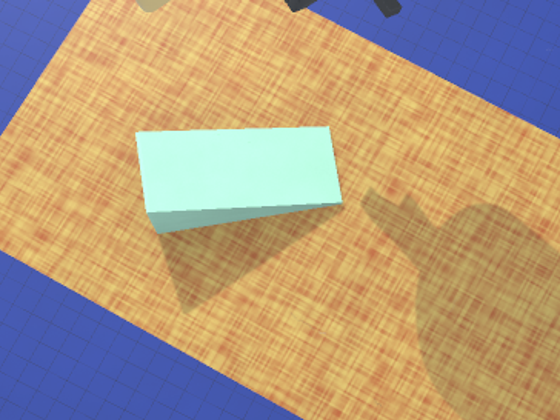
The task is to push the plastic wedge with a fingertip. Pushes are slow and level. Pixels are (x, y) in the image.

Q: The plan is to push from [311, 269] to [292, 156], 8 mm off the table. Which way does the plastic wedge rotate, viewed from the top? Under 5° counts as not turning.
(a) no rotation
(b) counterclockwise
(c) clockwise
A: b
